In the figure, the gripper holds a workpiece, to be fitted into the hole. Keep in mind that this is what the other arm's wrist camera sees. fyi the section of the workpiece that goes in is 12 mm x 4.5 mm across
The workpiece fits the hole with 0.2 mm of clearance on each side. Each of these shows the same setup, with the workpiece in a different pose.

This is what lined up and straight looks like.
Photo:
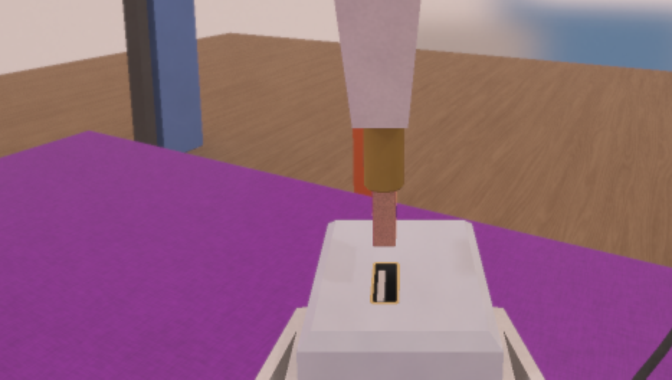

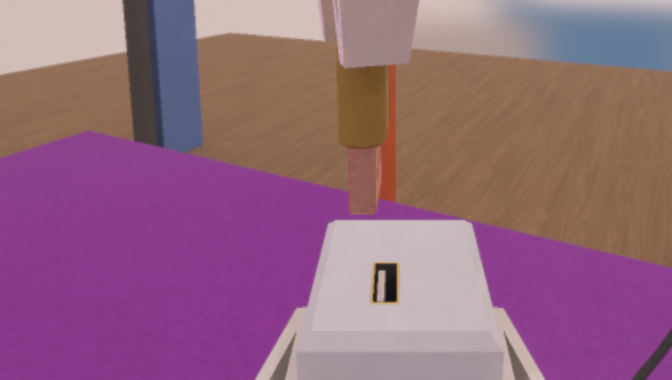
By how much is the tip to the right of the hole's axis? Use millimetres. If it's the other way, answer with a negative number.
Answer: -4
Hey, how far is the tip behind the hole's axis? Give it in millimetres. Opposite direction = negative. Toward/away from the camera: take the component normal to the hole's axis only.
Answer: -12
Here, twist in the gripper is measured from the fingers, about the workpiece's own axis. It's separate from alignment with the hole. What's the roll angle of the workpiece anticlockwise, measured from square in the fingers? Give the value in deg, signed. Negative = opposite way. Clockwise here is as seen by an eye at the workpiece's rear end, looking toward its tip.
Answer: -18
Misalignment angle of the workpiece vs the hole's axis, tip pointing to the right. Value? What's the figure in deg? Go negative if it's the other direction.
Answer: 0

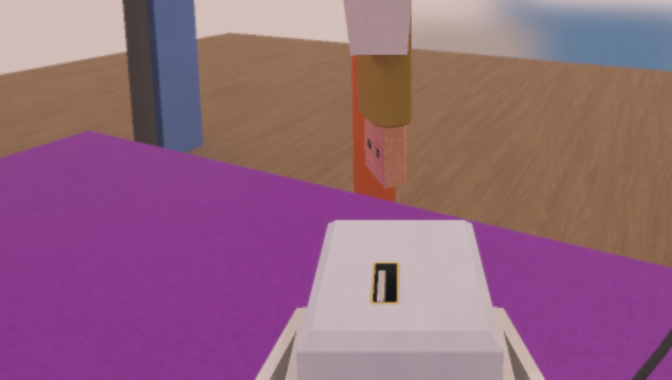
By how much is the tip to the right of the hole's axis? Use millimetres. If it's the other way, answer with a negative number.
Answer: 0
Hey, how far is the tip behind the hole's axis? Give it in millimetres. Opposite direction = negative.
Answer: 0
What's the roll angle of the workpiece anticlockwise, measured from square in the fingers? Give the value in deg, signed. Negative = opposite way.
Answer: 21
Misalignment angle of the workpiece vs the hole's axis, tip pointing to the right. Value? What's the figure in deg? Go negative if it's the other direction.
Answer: 0

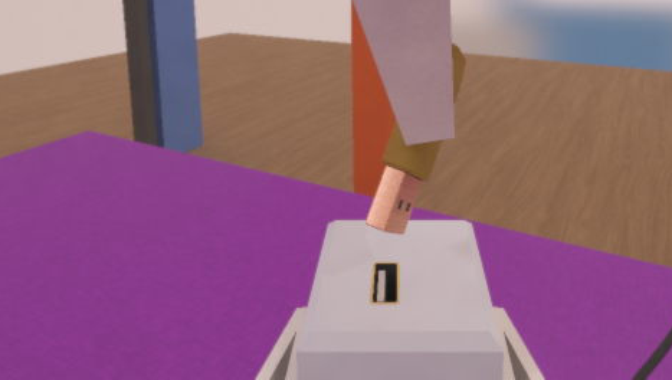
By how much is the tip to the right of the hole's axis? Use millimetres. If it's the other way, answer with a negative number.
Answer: 0
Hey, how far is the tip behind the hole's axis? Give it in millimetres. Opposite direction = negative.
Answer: 0
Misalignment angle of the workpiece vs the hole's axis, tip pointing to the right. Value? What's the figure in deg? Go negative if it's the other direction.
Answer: -21

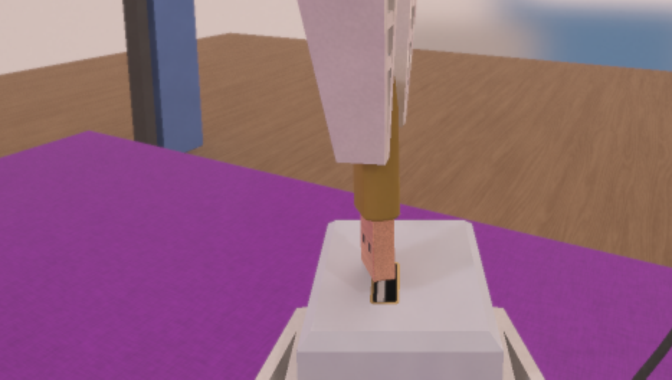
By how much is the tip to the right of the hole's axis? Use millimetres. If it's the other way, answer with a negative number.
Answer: -2
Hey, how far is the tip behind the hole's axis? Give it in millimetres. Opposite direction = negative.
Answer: 1
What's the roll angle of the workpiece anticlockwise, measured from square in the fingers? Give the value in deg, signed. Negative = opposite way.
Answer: 27
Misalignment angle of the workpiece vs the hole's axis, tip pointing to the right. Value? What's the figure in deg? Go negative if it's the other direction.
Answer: 1

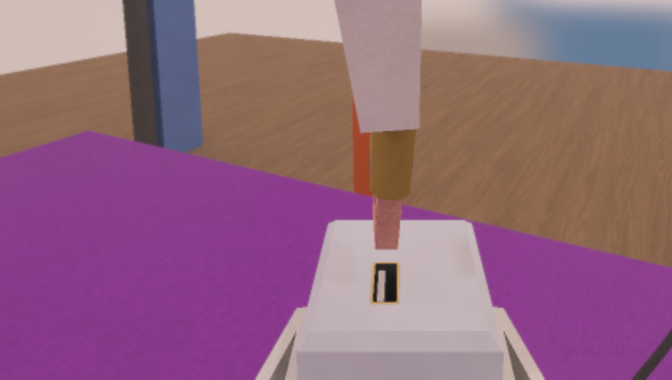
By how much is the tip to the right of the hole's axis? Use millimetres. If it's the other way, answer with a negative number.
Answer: 0
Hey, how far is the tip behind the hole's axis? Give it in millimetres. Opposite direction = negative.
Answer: 0
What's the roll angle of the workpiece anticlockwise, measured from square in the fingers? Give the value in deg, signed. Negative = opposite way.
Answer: 6
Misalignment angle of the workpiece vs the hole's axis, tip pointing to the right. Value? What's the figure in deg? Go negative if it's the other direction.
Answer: -4

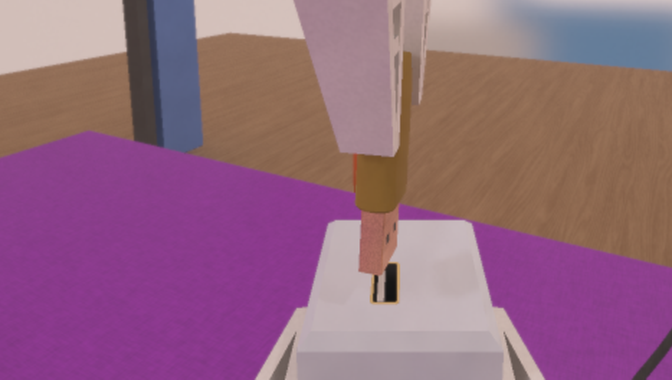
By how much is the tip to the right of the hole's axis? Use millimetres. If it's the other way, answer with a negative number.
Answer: -1
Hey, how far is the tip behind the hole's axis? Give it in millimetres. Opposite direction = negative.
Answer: -5
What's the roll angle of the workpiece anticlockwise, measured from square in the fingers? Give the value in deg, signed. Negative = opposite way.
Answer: 0
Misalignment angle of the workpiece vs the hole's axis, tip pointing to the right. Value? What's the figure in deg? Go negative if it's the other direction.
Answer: -3

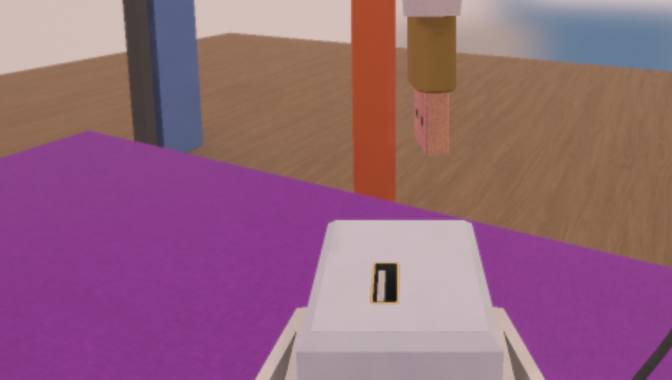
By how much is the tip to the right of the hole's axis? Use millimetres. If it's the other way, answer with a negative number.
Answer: 9
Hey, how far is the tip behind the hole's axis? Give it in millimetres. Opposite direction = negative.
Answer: 1
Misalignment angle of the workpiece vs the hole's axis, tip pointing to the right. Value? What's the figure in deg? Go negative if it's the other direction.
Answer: 1
